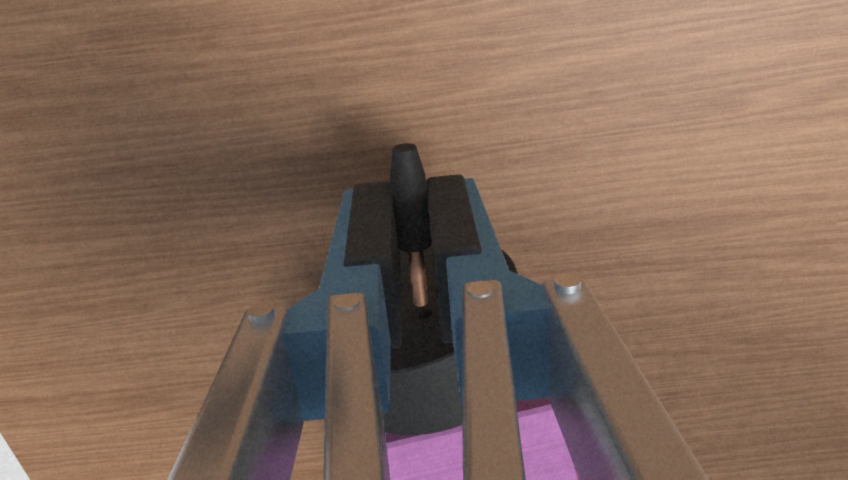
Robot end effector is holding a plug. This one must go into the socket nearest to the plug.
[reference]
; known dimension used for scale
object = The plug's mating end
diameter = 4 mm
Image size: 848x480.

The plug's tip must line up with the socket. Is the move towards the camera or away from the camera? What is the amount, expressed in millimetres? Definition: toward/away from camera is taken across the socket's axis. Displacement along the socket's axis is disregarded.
0.5 mm towards
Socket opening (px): (424, 314)
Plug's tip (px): (421, 303)
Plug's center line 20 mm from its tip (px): (413, 237)
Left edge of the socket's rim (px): (417, 317)
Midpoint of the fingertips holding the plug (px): (412, 219)
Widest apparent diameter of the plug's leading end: 11 px
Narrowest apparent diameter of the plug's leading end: 6 px
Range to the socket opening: 17.8 cm
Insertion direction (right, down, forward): [0.30, 0.82, 0.49]
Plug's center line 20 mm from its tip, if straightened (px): (396, 241)
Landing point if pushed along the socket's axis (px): (424, 313)
